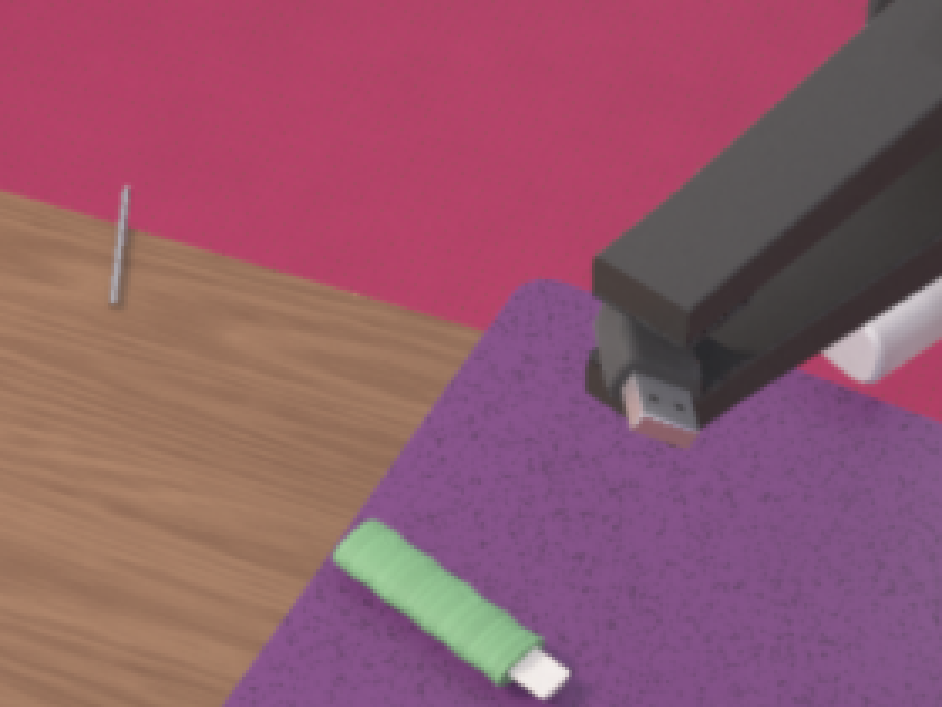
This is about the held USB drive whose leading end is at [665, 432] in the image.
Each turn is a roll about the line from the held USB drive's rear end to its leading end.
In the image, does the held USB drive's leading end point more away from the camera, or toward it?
toward

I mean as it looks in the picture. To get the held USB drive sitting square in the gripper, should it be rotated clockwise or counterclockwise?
counterclockwise
